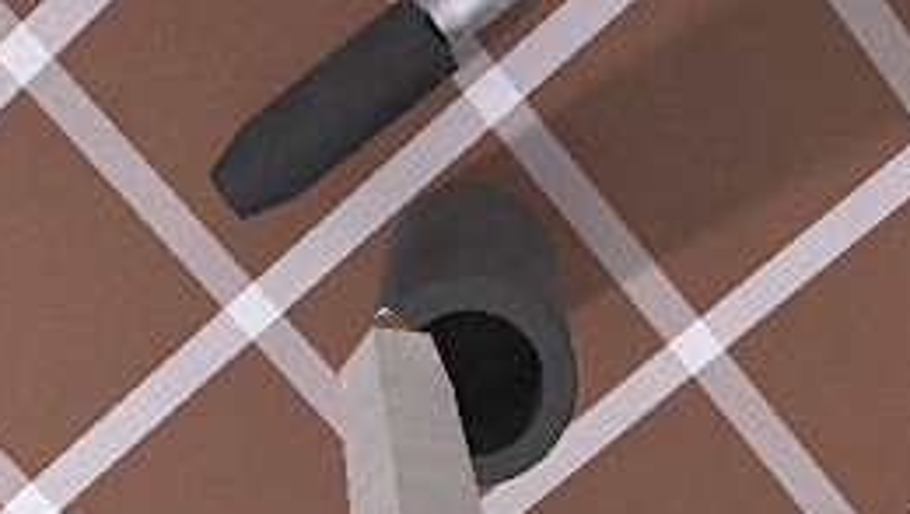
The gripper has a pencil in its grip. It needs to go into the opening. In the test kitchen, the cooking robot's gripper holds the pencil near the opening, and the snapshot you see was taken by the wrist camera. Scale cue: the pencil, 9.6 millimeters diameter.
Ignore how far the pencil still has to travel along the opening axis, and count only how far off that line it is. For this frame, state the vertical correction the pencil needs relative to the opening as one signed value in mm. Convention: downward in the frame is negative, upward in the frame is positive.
-12.0 mm
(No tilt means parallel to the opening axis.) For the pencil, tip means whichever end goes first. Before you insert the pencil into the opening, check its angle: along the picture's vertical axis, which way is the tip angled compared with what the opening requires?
Up
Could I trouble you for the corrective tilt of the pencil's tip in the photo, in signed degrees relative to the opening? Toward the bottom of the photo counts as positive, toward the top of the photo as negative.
+2°
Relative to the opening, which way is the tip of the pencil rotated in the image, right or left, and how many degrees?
Left, 5 degrees
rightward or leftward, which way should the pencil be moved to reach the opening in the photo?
rightward
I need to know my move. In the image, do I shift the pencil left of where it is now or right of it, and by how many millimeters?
Right of it, 7.9 mm
